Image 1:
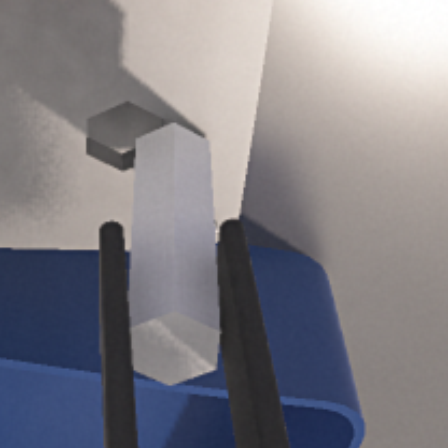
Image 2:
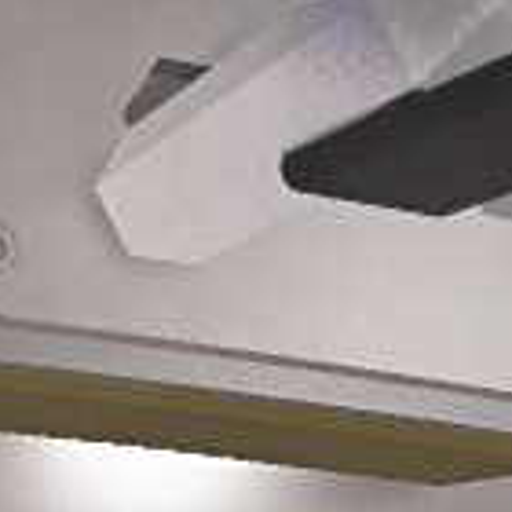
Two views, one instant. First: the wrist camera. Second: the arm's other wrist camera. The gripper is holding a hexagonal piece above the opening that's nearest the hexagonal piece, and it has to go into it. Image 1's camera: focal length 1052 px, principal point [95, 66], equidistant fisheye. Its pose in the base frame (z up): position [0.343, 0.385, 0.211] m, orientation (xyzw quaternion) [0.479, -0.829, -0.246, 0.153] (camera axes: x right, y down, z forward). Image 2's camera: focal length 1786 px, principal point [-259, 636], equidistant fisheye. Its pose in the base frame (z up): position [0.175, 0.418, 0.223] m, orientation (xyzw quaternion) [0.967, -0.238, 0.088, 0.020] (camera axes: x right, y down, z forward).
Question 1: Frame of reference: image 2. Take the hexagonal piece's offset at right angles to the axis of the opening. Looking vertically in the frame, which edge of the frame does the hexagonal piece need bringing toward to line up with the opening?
The top edge
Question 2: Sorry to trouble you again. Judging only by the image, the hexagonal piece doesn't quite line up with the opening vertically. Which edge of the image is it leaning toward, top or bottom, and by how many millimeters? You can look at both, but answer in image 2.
Bottom, 7.2 mm
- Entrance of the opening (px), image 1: [125, 137]
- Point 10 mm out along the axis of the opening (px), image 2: [241, 94]
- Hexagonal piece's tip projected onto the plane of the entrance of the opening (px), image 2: [157, 199]
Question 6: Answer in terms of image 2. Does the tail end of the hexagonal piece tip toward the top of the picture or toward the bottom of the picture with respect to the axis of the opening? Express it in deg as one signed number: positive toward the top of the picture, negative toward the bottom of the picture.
4.2
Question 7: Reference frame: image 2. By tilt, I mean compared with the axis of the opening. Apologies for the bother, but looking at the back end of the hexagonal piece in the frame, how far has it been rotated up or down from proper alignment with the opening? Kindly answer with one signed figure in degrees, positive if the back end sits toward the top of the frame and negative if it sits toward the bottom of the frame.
+4.2°
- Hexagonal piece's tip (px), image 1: [172, 157]
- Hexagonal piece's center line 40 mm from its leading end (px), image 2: [429, 29]
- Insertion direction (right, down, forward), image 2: [-0.18, 0.00, 0.98]
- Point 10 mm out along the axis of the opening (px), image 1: [128, 178]
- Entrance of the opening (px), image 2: [193, 125]
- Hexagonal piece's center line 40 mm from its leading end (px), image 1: [172, 337]
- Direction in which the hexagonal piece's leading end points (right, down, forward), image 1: [0.06, -0.49, 0.87]
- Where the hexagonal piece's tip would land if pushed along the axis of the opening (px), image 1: [171, 154]
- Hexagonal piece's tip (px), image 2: [161, 197]
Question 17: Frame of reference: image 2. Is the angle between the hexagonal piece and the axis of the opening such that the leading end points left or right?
Left
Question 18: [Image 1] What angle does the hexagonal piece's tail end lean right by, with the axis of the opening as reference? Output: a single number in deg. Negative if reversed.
-3.9
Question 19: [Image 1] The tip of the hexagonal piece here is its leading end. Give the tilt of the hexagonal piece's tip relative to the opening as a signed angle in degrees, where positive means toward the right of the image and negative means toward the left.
+3.9°
